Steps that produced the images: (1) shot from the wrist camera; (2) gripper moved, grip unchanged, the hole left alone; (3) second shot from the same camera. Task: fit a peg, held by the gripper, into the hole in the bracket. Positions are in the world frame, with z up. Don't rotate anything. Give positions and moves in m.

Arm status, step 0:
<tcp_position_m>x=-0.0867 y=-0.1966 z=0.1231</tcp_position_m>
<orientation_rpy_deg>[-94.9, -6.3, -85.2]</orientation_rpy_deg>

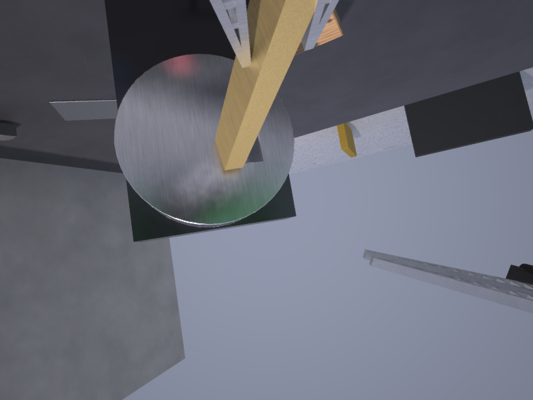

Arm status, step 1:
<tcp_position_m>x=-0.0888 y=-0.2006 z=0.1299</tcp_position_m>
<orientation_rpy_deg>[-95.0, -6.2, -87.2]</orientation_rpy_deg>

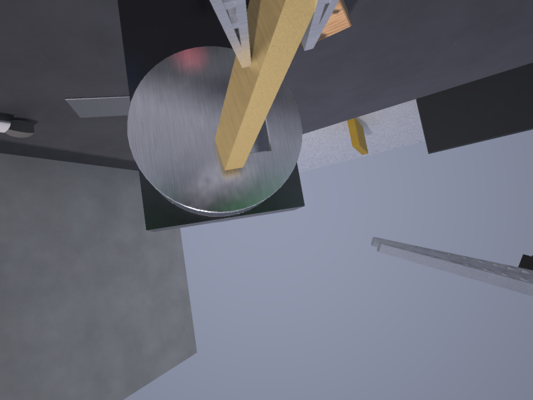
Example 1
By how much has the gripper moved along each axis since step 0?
x=-0.0021 y=-0.0040 z=0.0068
